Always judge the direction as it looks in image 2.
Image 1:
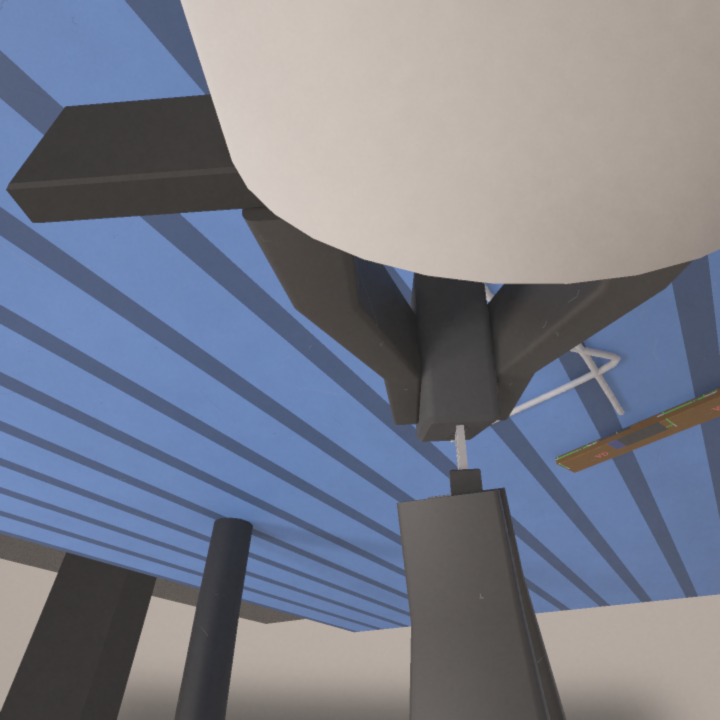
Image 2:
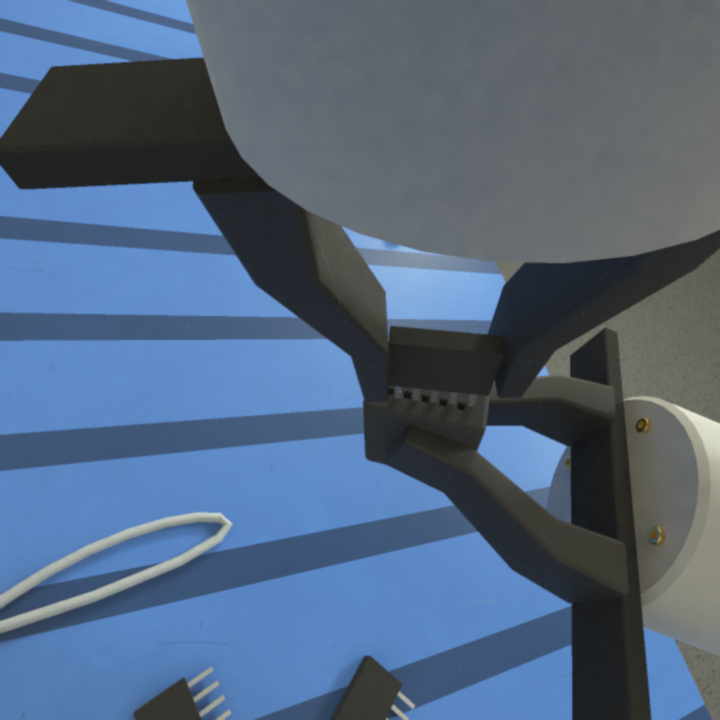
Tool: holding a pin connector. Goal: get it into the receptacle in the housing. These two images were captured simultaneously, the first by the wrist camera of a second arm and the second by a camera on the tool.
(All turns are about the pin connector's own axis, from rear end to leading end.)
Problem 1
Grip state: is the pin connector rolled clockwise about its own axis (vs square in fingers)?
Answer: Yes
